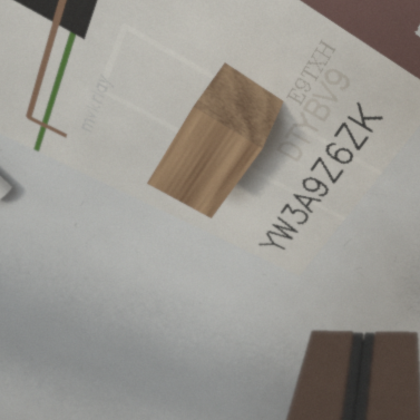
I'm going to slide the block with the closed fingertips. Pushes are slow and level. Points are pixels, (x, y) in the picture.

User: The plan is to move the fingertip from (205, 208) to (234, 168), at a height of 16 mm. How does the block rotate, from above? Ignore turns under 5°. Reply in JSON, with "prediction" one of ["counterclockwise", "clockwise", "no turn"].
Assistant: {"prediction": "counterclockwise"}
